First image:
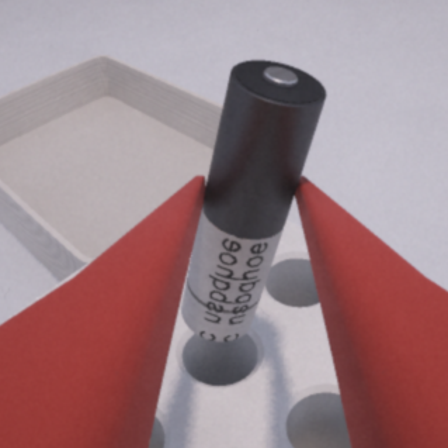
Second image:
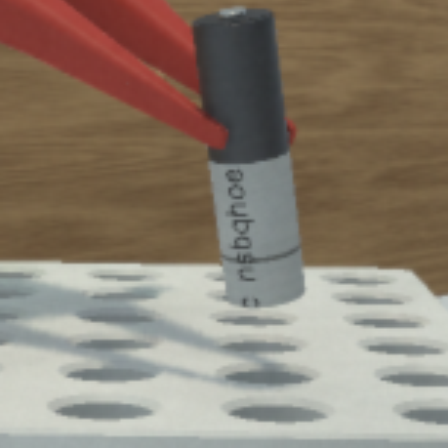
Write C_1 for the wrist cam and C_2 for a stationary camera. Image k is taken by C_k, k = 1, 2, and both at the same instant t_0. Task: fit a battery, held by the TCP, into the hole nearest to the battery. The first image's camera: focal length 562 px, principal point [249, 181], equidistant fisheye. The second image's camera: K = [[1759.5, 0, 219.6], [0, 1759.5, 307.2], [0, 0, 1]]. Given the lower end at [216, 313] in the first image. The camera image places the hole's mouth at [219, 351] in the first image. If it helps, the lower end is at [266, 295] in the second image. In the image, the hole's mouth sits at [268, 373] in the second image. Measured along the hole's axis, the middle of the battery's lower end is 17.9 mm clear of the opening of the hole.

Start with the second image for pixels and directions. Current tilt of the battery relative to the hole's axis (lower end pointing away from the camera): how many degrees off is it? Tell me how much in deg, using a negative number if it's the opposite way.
9

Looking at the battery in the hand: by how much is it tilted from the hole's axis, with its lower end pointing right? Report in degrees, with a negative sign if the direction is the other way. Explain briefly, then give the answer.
Lower end at [266, 295]
50 mm back along its center line: [240, 83]
If it were straight, that would be at [272, 77]
The difference has a component of 31.4 px left
At about 4.47 px/mm, that's 31.4 / 4.47 = 7.0 mm
Its rear end leans asin(7.0 / 50) = 8° that way, so its lower end points right
=> 8

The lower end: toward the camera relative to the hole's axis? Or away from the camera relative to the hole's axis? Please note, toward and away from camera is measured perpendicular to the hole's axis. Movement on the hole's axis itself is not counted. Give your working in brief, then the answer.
The second image: lower end at [266, 295], hole at [268, 373]
The first image: lower end at [216, 313], hole at [219, 351]
Let g be the gap along the axis, d the offset away from the second image's camera, and s the offset to the right in the second image
s ≈ -1.0 mm
In the second image it looks 17.8 mm out along the axis: 0.98 g + 0.21 d = 17.8
In the first image it looks -0.1 mm across the axis (right is positive): -0.75 d - 0.66 s = -0.1
Solving: g = 17.9 mm, d = 1.0 mm
=> Away
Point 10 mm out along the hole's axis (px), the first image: [218, 328]
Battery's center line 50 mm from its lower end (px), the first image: [261, 147]
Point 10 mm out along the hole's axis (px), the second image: [269, 330]
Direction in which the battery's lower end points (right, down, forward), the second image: [0.12, 0.94, 0.32]
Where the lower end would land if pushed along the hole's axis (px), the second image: [264, 372]
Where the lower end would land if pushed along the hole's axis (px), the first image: [219, 355]

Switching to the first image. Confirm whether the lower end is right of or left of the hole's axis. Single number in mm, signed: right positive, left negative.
-0.1
